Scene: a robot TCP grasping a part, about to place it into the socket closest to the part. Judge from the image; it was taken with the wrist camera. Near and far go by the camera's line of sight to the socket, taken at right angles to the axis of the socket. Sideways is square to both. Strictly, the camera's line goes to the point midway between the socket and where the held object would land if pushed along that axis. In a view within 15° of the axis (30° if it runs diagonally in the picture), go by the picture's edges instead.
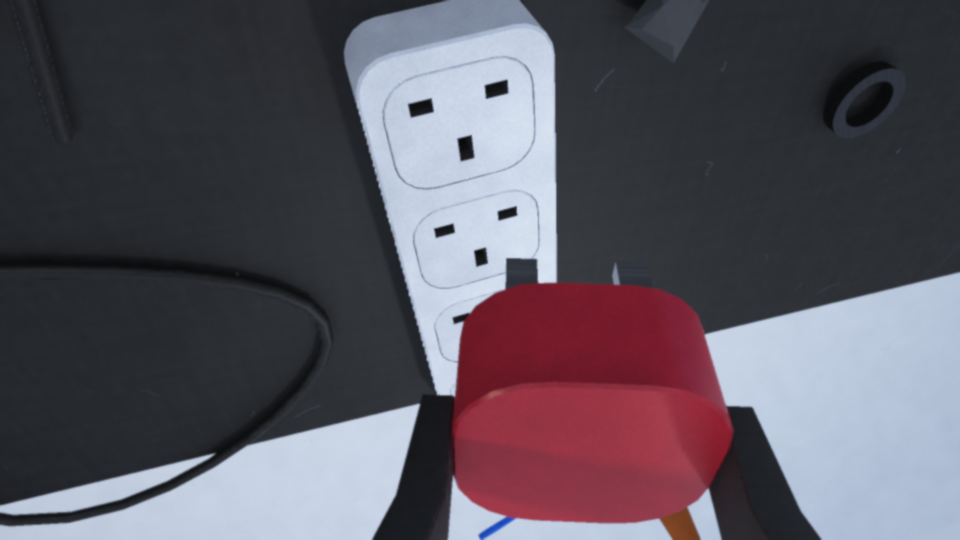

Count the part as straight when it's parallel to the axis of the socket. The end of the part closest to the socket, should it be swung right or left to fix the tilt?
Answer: It should be swung left.

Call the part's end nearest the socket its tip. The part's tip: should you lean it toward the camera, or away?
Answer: toward

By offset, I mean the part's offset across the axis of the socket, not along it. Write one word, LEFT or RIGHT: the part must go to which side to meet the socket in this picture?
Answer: LEFT

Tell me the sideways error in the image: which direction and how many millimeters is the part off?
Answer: Right, 4.1 mm

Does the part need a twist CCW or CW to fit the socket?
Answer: It needs a 6.7° twist CCW.
